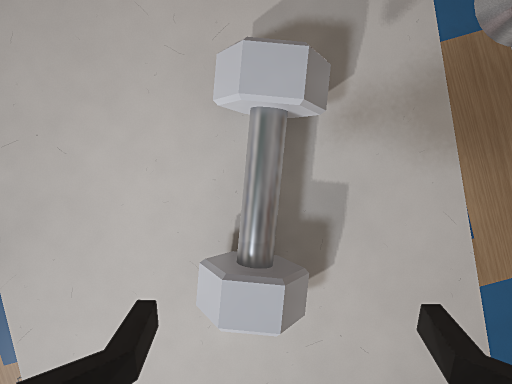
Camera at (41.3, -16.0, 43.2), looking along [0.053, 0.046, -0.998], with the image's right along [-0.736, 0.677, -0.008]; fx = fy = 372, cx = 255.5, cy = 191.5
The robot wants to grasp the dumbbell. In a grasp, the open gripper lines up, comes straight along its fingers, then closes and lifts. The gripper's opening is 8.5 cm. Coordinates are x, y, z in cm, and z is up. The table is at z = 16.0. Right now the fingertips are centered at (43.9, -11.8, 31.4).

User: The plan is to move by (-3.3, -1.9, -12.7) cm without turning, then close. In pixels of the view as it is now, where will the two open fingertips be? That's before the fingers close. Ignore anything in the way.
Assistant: (226, 184) and (355, 186)

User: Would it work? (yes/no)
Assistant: yes

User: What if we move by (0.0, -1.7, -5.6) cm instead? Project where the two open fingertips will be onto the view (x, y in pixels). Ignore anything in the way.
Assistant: (165, 242) and (345, 244)

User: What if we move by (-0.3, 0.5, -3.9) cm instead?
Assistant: (196, 281) and (394, 284)

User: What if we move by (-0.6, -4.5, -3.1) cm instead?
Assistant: (112, 194) and (323, 197)

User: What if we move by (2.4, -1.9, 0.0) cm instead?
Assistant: (64, 321) and (324, 325)

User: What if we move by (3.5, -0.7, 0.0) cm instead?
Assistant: (67, 366) and (324, 370)

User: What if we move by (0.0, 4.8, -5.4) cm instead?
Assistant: (257, 341) and (436, 343)

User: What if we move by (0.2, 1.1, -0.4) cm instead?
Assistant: (179, 336) and (430, 340)
